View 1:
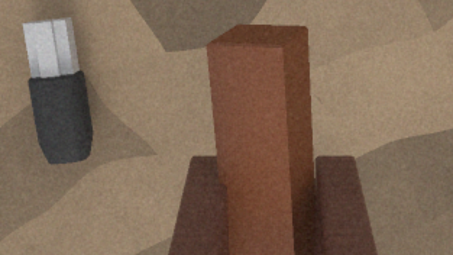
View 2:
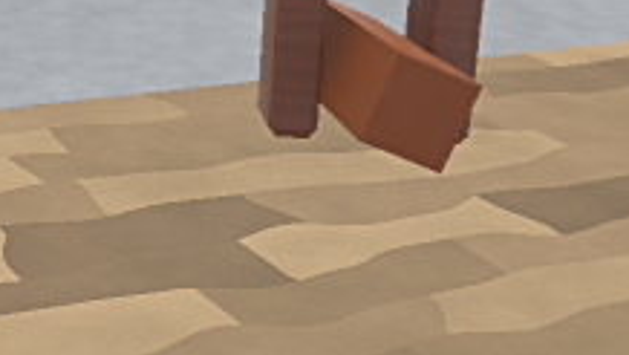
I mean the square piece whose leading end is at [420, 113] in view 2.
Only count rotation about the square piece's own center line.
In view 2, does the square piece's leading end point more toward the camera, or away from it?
Toward
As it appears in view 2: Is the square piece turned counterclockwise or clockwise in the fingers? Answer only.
Clockwise
